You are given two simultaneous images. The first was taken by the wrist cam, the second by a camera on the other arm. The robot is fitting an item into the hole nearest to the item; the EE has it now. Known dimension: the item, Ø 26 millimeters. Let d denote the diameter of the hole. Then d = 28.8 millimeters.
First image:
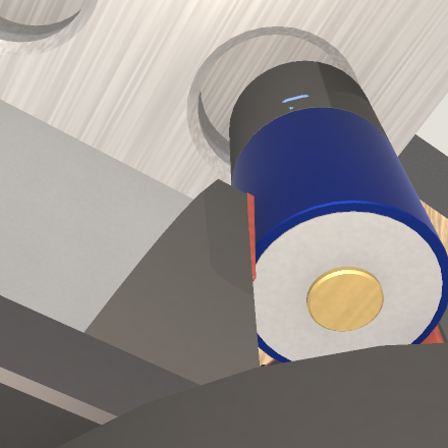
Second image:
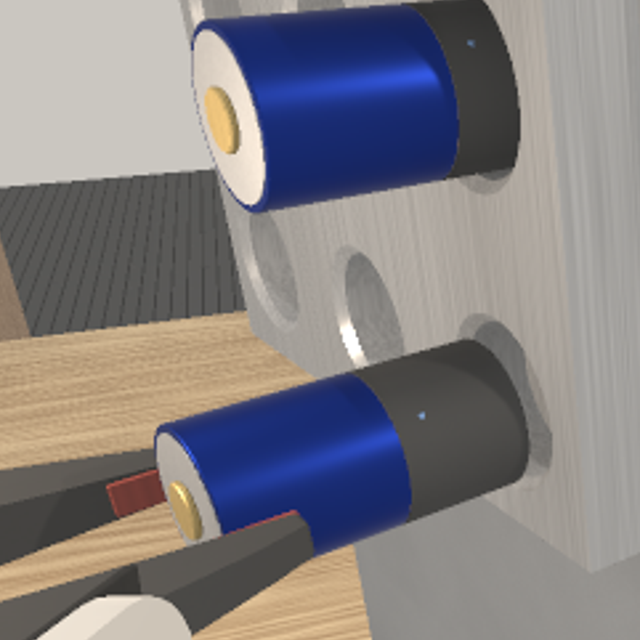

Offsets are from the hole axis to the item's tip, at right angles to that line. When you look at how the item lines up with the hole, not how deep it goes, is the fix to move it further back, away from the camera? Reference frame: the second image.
Yes
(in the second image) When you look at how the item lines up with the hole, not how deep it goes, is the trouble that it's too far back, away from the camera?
No
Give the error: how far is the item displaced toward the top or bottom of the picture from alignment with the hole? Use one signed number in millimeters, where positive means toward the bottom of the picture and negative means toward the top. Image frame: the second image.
+0.7 mm
